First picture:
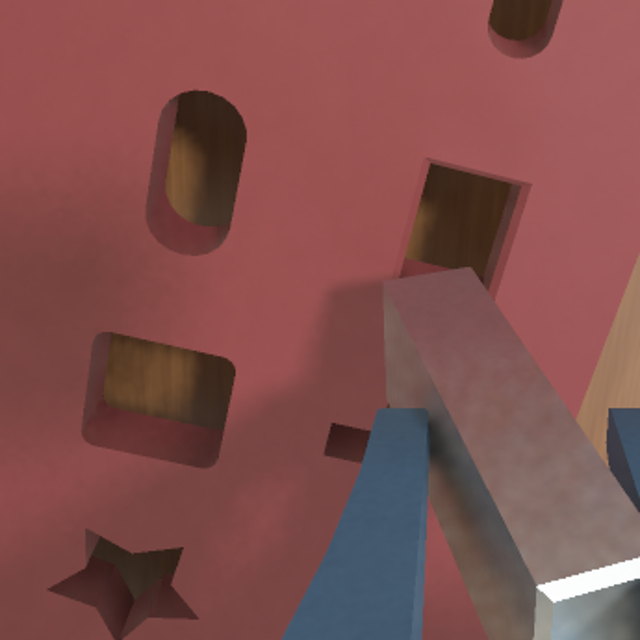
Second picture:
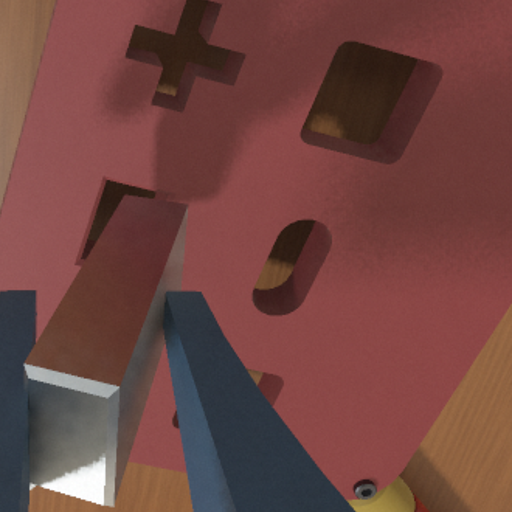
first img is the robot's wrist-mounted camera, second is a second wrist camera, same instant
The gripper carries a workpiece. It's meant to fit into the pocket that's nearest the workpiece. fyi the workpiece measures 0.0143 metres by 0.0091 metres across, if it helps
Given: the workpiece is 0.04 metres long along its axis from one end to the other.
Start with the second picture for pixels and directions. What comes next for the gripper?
Tilt the workpiece's back end 18° right and 7° away from the camera, pivoting on its tip. Roll it 15° clockwise, as seen from its back end. Shift the workpiece 4 mm left and 4 mm away from the camera. Then guide it straight in.
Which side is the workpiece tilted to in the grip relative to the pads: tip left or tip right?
right
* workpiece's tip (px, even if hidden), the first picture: [425, 329]
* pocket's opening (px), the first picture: [458, 239]
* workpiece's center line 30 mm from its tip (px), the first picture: [539, 541]
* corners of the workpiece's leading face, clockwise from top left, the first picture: [388, 282], [460, 270], [459, 372], [391, 385]
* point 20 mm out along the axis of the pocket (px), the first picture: [456, 334]
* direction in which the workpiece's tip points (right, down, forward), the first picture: [-0.33, -0.42, 0.85]
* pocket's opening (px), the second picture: [123, 230]
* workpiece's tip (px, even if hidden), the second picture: [154, 241]
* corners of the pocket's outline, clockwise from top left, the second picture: [107, 182], [169, 197], [139, 275], [80, 261]
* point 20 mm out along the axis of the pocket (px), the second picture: [136, 305]
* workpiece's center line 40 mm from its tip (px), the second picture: [67, 440]
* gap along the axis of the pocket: 11 mm
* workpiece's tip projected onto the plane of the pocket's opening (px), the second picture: [145, 204]
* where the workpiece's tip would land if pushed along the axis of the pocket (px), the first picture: [429, 277]
